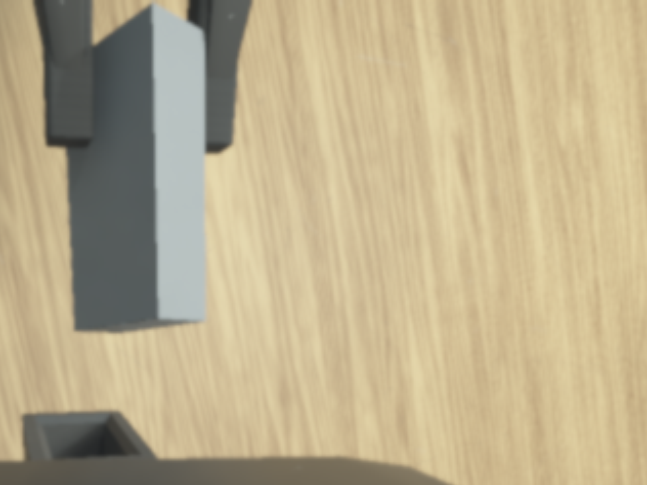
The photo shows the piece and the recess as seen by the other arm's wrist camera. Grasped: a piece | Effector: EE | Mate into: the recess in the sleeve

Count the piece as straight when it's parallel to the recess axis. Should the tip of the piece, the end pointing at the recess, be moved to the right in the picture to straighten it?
No
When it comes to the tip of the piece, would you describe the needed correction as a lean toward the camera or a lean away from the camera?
Away
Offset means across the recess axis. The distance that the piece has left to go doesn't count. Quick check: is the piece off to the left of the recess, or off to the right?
It's off to the right.
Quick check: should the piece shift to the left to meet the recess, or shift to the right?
It should shift to the left.
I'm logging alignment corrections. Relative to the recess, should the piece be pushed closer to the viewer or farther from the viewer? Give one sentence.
It should be pushed closer to the viewer.
